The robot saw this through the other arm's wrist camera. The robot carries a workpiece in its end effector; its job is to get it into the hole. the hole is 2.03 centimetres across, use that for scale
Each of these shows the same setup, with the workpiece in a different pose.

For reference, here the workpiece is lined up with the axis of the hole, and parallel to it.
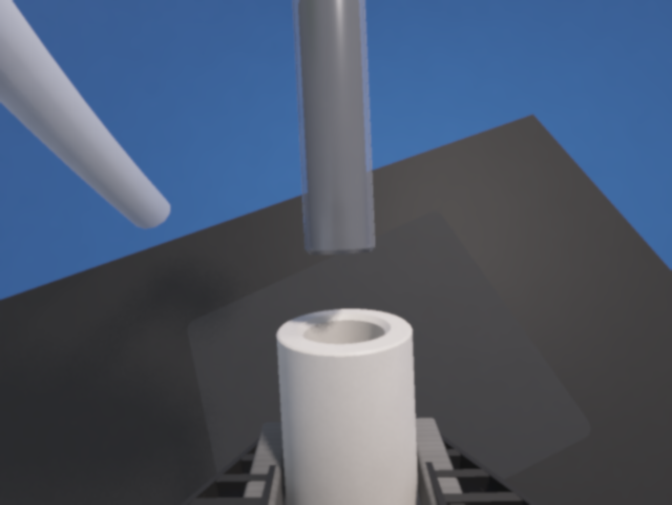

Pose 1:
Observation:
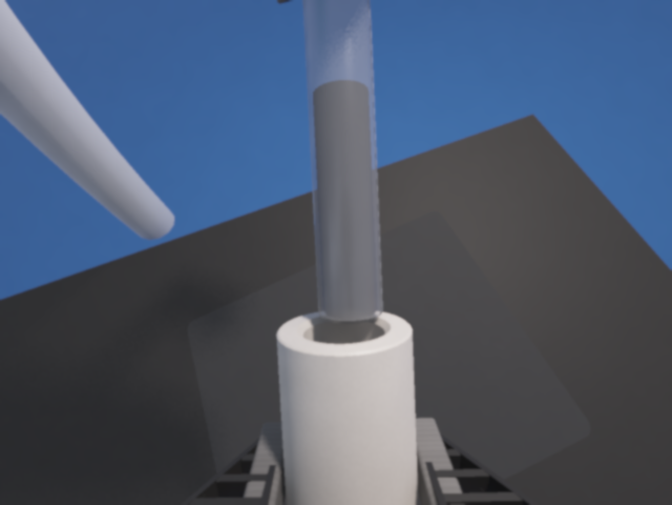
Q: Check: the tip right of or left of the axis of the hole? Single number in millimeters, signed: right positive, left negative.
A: 2
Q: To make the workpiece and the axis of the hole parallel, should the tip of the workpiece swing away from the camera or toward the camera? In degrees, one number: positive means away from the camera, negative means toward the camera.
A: 0
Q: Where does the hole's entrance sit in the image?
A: (343, 326)
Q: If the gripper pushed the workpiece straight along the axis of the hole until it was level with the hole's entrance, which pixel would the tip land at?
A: (350, 319)
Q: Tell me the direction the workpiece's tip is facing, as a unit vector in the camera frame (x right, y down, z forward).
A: [0.05, 1.00, 0.04]

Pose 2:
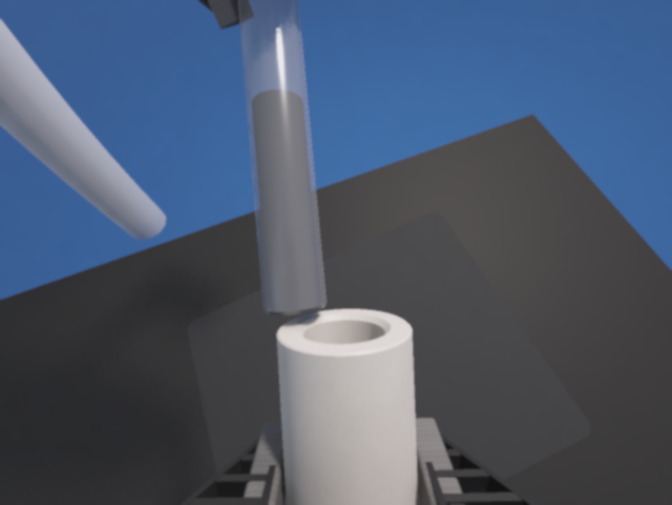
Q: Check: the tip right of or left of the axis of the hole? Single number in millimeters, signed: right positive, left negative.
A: -12
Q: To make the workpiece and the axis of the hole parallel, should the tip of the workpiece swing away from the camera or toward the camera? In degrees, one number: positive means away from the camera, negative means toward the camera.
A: 6
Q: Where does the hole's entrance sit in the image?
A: (343, 326)
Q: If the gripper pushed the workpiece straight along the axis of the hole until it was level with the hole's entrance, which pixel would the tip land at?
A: (296, 319)
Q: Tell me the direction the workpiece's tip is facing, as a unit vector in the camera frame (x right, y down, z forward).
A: [0.10, 0.99, -0.06]

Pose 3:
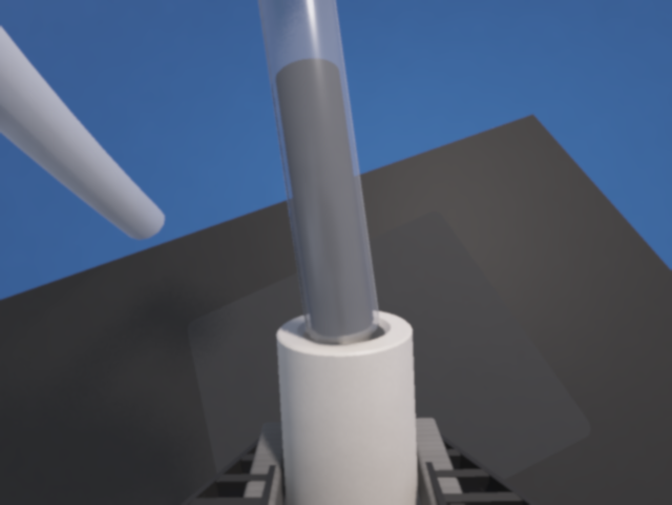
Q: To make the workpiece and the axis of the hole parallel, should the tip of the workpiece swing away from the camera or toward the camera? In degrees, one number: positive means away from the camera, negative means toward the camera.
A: 1
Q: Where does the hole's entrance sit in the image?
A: (343, 326)
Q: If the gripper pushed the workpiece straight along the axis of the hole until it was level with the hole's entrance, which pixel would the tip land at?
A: (343, 333)
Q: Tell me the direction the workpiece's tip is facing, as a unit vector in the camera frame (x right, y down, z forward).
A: [0.14, 0.99, 0.03]

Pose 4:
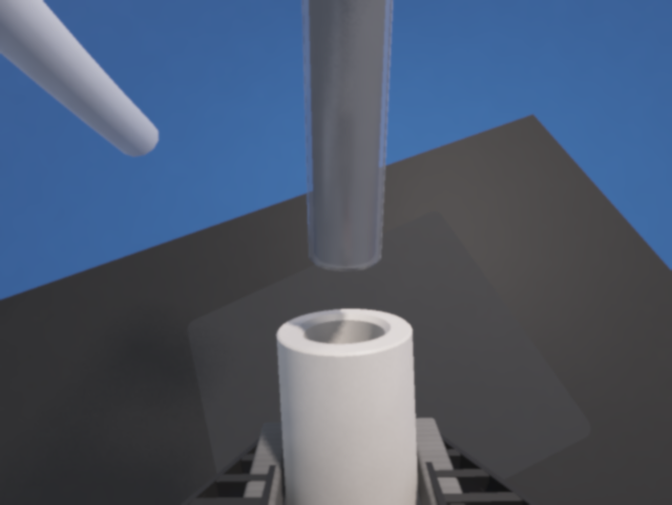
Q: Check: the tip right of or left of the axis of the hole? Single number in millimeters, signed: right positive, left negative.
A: 1
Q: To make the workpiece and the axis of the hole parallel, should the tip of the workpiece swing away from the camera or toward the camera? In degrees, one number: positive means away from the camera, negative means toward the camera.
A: -14
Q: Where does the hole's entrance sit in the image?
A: (343, 326)
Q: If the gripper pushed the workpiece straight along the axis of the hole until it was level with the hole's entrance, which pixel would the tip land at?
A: (347, 329)
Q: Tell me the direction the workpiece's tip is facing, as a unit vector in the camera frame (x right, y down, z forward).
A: [0.01, 0.96, 0.29]

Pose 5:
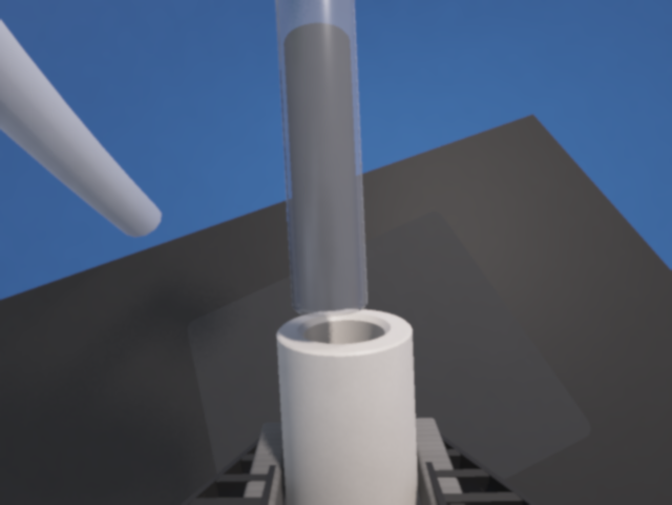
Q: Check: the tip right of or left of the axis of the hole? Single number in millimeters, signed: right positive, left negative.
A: -3
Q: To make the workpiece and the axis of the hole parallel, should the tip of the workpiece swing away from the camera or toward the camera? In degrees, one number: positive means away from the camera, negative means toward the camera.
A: 0
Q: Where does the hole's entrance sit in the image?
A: (343, 326)
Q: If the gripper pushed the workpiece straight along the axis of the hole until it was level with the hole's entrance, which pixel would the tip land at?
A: (331, 335)
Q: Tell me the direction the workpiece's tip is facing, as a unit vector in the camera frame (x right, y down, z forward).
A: [0.05, 1.00, 0.04]

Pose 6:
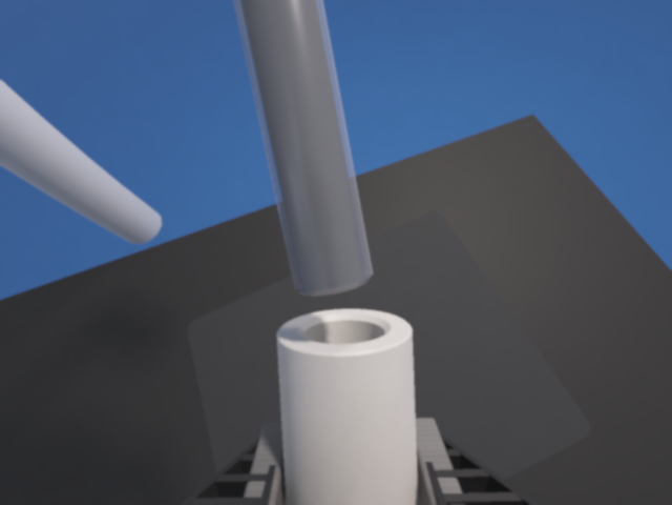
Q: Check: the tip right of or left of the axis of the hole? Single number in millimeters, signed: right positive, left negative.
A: -2
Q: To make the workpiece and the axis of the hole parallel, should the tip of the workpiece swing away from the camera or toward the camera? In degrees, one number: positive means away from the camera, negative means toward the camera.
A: -4
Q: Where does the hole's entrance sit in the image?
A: (343, 326)
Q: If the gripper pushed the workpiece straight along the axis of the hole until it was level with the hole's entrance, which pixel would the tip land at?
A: (337, 339)
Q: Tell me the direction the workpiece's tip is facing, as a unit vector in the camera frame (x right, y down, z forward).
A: [0.19, 0.98, 0.11]

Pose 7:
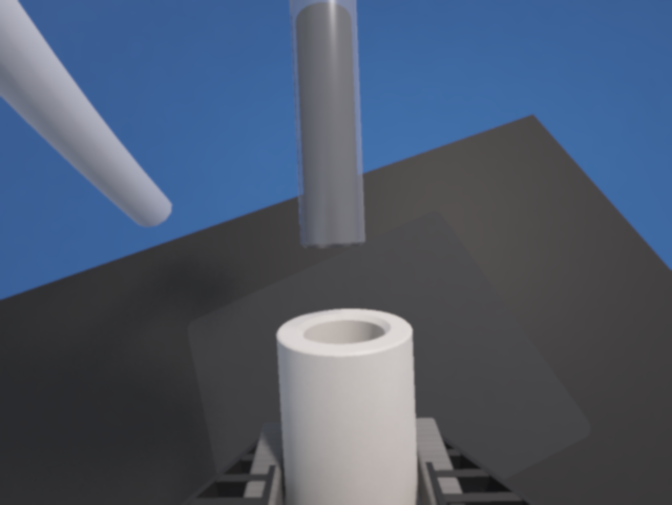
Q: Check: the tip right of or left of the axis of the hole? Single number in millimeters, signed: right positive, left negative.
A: -2
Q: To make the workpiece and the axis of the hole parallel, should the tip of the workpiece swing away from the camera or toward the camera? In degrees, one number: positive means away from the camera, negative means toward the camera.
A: 0
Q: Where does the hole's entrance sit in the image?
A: (343, 326)
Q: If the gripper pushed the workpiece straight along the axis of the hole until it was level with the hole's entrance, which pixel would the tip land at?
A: (336, 318)
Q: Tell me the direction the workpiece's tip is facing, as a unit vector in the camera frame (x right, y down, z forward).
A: [0.04, 1.00, 0.04]
